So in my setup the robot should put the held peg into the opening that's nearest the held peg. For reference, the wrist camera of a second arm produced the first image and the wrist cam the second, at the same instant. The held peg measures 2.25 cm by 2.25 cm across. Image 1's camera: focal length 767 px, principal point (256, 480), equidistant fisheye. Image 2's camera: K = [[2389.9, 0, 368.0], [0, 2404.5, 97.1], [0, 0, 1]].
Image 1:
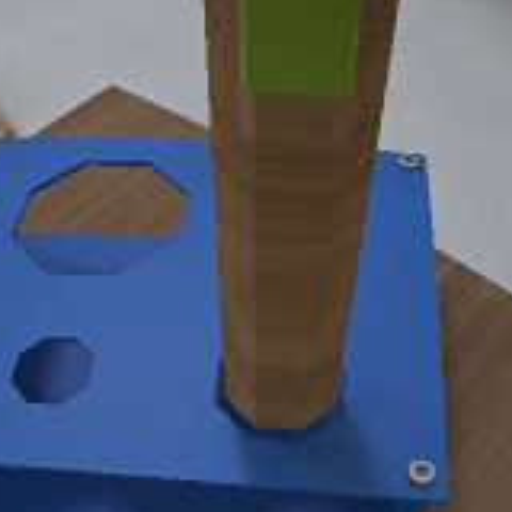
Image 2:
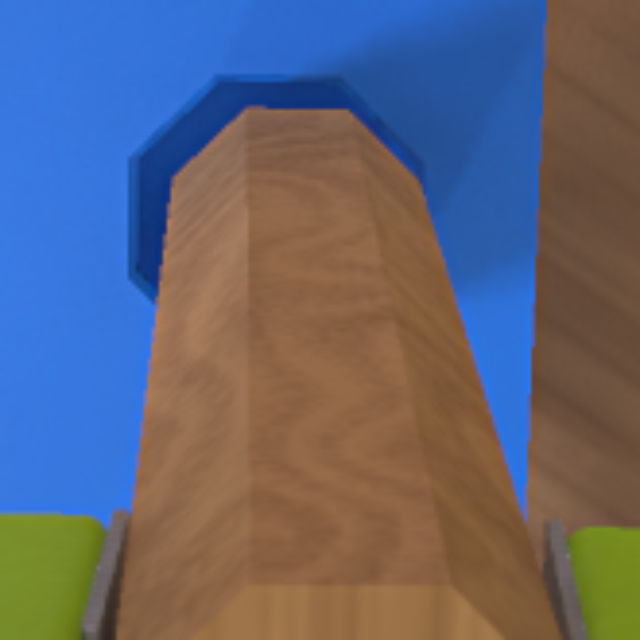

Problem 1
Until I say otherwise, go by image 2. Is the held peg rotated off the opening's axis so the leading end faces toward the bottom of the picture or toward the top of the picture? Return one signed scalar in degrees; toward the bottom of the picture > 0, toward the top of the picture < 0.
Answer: 0

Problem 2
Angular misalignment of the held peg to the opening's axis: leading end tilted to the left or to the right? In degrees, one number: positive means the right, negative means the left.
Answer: -2

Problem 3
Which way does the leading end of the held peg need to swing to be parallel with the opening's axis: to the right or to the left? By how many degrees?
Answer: 2° right

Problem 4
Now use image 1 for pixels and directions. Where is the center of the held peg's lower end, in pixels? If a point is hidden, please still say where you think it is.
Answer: (281, 381)

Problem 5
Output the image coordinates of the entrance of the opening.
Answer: (280, 385)

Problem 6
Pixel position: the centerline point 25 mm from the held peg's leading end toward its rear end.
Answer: (285, 305)

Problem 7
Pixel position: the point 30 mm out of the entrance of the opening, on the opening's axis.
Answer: (285, 291)

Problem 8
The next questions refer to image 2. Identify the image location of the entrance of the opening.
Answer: (275, 220)

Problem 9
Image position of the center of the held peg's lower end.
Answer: (295, 229)

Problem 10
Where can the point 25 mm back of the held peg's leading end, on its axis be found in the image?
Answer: (302, 307)

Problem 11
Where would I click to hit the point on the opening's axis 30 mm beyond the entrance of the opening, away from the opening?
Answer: (270, 313)

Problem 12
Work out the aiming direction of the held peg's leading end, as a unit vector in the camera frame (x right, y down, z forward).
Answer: [-0.05, -0.20, 0.98]

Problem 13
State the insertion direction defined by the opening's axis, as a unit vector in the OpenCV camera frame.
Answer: [-0.02, -0.20, 0.98]

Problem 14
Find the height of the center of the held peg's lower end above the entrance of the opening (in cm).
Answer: 0.4

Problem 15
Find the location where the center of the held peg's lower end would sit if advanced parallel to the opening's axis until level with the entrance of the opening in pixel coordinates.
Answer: (295, 218)

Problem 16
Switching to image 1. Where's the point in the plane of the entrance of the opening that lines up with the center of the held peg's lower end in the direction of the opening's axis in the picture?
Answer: (280, 392)

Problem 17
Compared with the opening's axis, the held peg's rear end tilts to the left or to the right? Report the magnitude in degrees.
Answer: 0°

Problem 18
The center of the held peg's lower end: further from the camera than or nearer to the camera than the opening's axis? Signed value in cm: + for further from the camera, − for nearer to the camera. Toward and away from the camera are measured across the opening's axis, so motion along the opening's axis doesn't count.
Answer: -0.2

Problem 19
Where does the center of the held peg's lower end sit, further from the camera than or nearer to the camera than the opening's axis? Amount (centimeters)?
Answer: 0.2 cm nearer
